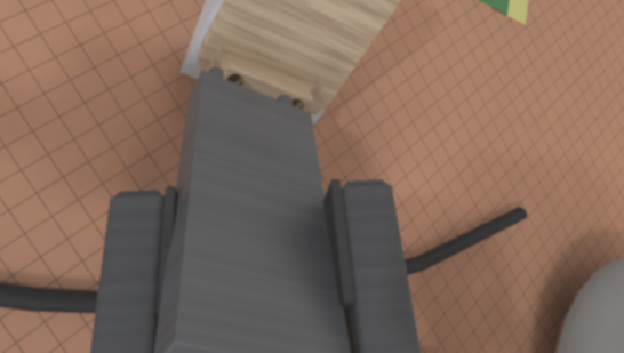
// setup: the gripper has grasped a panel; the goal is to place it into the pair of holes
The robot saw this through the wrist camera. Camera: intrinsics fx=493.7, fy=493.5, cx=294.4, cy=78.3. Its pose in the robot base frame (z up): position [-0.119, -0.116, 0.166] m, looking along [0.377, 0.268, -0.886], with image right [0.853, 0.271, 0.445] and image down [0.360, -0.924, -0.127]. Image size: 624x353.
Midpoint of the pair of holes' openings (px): (266, 93)
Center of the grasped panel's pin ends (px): (250, 86)
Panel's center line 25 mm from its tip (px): (252, 148)
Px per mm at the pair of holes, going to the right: 3.1
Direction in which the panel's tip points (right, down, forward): [-0.09, -0.61, 0.79]
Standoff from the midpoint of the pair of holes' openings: 9.7 mm
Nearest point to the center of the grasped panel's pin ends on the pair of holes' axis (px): (269, 111)
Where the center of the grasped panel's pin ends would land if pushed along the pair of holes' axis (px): (248, 69)

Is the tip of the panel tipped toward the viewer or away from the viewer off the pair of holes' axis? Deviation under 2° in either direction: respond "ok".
Toward

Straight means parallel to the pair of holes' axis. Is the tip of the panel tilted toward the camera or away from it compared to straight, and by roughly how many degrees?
Toward the camera, 5.8°

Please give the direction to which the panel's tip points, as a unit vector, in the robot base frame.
[0.00, 0.75, -0.66]

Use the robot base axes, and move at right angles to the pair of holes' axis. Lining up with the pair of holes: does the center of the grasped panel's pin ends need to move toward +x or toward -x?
+x

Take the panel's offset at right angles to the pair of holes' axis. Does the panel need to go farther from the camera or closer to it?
Farther from the camera, by 10.0 mm.

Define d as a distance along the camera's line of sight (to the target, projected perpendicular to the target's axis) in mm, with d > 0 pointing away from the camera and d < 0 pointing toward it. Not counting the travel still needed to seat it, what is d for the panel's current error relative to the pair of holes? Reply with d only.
-10.0

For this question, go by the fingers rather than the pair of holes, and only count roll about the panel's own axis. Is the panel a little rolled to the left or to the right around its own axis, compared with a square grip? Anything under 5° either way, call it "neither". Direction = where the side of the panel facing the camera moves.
Right

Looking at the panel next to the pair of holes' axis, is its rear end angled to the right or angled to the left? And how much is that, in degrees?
4.5° left

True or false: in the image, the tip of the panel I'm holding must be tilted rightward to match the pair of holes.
False

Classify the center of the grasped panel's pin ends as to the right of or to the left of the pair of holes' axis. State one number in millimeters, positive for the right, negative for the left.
-4.1

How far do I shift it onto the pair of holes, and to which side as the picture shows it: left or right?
4.1 mm to the right
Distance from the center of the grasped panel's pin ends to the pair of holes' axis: 10.8 mm
